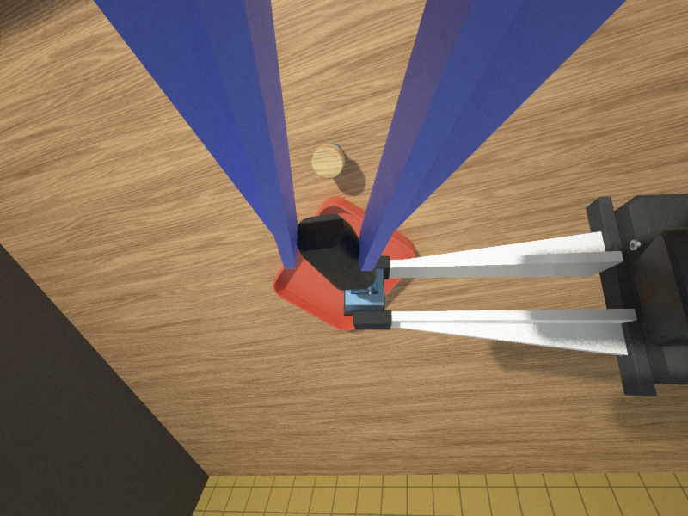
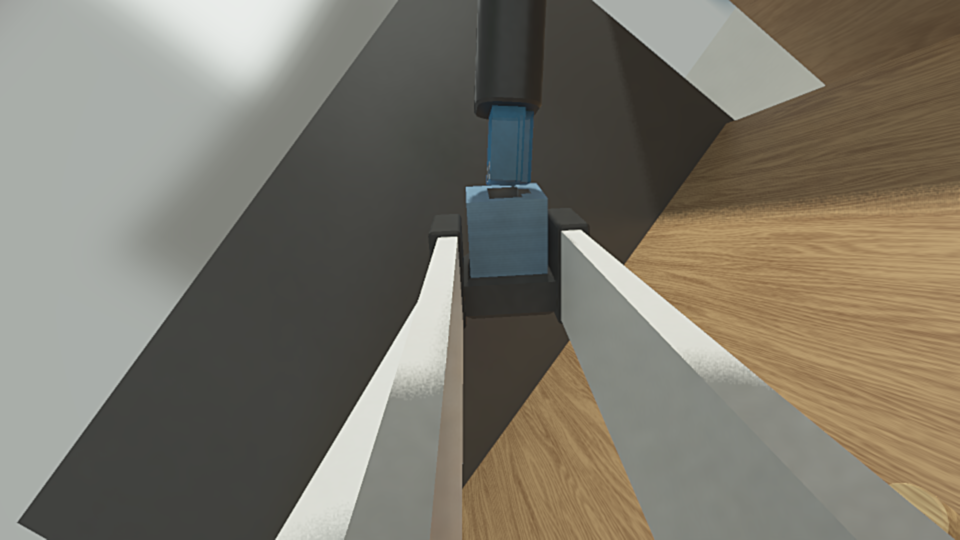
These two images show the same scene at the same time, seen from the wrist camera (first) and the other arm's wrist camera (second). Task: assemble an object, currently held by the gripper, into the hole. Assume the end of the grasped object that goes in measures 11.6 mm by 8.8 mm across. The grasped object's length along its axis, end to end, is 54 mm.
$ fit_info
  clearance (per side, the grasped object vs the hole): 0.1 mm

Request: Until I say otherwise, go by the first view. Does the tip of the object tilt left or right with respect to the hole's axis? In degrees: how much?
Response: Right, 15.2 degrees

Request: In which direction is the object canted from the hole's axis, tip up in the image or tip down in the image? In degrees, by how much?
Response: Down, 5.3 degrees

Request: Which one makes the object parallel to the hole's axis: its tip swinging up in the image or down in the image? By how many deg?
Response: Up, 5.3 degrees

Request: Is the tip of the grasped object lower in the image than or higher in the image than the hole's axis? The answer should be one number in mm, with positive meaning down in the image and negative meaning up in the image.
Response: 0.0

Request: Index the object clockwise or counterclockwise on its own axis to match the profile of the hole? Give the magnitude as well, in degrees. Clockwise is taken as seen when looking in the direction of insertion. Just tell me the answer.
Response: Clockwise, 1.1 degrees

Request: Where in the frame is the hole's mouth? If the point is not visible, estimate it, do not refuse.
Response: (364, 286)

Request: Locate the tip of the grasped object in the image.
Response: (364, 285)

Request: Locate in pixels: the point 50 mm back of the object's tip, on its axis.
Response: (323, 237)

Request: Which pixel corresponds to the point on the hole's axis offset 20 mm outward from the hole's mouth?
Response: (364, 274)

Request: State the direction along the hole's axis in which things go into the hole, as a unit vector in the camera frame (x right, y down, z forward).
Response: [0.05, 0.30, 0.95]

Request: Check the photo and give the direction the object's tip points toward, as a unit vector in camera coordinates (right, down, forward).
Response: [0.31, 0.38, 0.87]

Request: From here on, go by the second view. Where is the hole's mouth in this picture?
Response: (503, 192)

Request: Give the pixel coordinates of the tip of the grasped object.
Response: (503, 183)

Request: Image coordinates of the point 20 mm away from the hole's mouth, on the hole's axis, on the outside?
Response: (500, 93)

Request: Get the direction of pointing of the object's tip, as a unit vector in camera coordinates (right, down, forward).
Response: [-0.04, 1.00, 0.09]

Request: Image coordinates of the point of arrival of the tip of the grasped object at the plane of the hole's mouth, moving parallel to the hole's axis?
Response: (503, 192)

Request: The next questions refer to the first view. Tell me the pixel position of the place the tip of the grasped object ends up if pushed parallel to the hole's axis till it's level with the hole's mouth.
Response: (364, 286)

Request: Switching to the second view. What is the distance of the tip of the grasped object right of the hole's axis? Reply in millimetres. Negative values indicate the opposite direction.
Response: 0.0
